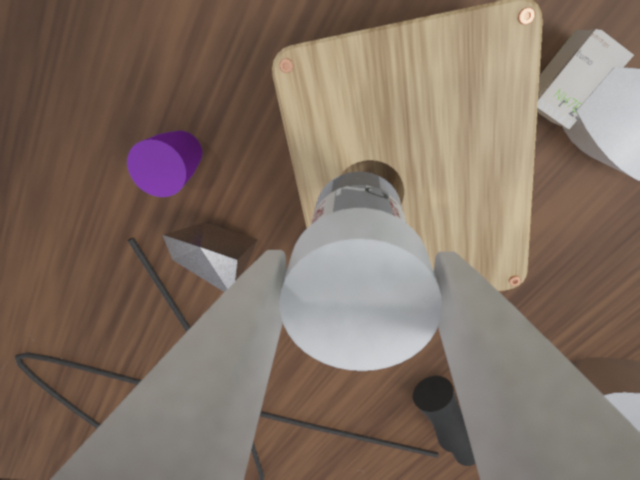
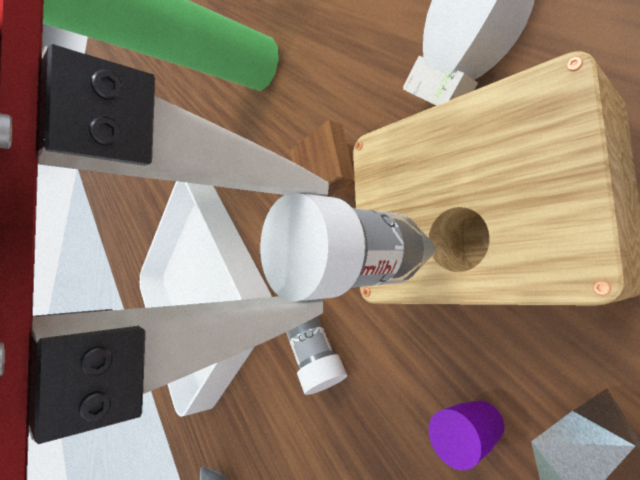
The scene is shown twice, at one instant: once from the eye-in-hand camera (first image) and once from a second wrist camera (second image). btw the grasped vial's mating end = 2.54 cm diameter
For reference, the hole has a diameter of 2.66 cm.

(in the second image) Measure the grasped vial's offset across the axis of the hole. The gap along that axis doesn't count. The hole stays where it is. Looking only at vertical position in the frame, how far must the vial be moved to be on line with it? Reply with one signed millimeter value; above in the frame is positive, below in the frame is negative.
+5 mm

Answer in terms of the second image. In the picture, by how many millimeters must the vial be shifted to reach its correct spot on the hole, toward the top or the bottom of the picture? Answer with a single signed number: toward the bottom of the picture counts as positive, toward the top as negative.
-5 mm

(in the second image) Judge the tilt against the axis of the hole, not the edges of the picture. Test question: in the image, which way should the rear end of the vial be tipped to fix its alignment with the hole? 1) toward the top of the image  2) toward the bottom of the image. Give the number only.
1

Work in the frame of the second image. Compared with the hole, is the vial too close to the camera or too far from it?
Too far

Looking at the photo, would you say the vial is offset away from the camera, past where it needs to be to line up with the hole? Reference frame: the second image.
Yes

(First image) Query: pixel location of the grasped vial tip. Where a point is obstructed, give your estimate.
(357, 187)

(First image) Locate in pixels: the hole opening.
(368, 194)

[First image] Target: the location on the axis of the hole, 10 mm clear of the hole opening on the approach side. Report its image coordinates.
(370, 204)

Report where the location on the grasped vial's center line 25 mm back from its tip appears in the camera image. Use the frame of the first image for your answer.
(357, 216)

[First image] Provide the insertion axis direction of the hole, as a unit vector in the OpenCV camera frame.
[0.05, -0.46, 0.88]

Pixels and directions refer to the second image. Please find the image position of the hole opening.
(457, 239)

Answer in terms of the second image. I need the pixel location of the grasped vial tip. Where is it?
(428, 248)

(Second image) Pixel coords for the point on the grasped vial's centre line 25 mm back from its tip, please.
(389, 248)

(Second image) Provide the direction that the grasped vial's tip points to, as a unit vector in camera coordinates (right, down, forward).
[0.74, 0.02, 0.67]

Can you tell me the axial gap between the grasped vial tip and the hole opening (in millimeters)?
10

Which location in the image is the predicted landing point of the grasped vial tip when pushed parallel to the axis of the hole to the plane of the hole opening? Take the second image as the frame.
(441, 249)

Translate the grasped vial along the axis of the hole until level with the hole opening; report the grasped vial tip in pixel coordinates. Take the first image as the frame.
(356, 177)

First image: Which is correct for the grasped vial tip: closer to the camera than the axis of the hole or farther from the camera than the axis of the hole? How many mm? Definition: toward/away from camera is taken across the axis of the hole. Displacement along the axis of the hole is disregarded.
7 mm closer
